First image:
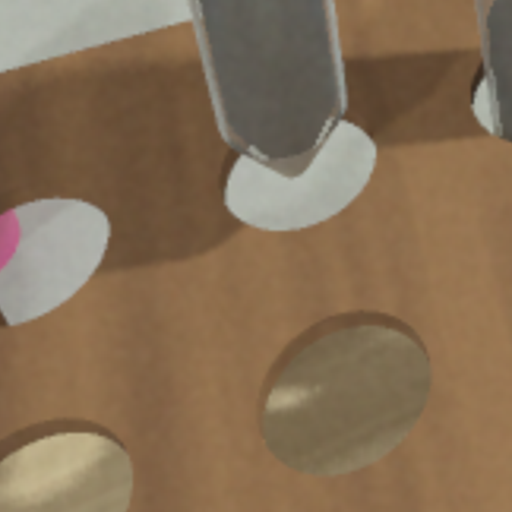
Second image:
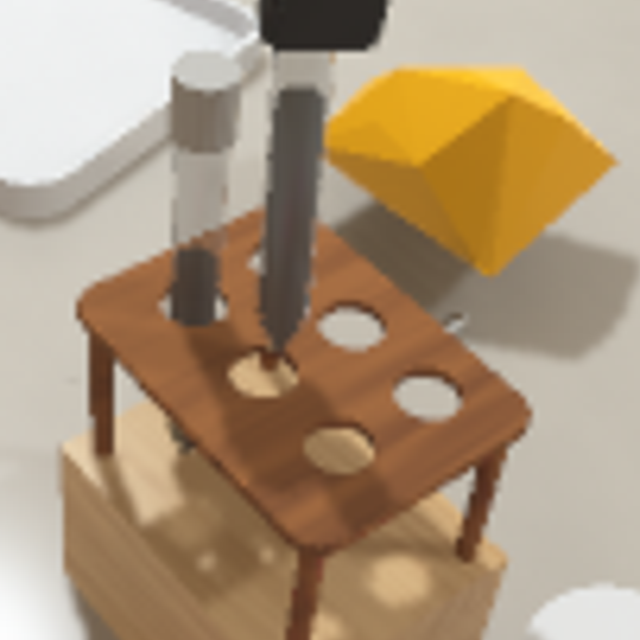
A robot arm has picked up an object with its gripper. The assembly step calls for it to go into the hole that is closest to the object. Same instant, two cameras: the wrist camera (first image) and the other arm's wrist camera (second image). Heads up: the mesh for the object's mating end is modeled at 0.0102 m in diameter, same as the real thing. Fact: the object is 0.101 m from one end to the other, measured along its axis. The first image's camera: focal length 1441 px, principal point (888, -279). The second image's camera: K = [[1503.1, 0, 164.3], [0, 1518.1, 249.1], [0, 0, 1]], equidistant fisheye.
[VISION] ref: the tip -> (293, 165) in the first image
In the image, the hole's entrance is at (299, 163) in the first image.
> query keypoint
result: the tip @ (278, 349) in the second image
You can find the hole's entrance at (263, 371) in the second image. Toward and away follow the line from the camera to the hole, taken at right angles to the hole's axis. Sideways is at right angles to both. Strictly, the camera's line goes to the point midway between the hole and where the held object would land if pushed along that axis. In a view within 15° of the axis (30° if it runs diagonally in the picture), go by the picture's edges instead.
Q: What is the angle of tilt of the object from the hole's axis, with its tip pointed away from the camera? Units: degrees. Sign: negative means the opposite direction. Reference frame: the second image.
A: -4
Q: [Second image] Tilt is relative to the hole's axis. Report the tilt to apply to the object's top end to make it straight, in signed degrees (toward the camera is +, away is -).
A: +4°
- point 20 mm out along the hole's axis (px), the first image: (258, 28)
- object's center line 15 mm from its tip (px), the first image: (274, 64)
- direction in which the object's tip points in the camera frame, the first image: [-0.16, 0.75, 0.65]
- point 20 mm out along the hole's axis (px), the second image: (271, 294)
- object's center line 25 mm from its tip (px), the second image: (288, 244)
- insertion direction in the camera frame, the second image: [-0.03, 0.75, 0.67]
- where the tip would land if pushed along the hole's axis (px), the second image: (276, 365)
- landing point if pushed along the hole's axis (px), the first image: (301, 191)
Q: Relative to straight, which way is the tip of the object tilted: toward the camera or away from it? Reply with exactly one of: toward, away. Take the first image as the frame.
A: away
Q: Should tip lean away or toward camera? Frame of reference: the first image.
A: toward
